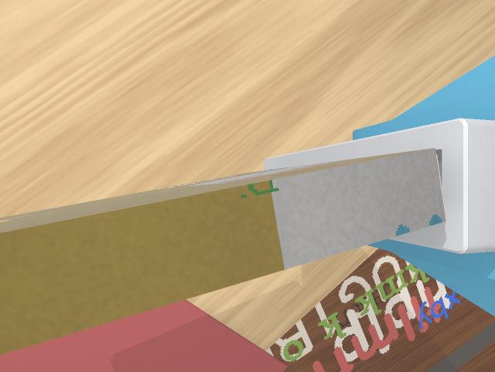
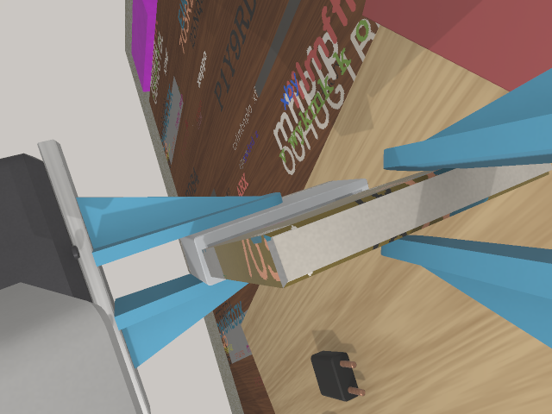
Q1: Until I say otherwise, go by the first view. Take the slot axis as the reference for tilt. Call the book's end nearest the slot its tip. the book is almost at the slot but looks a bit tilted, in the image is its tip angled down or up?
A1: its tip is angled up.
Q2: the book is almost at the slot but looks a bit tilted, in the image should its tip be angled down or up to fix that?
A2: its tip should be angled down.
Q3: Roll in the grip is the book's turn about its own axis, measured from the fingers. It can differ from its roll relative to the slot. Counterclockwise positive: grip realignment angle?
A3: -19°
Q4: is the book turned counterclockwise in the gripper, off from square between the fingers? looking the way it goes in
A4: yes
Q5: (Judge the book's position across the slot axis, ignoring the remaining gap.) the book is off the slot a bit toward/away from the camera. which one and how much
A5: toward, 4 mm
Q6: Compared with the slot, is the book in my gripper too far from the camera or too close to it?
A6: It's too close to the camera.
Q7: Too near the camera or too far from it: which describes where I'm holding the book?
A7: Too near the camera.
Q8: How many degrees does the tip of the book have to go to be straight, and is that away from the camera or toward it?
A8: 5°, toward the camera
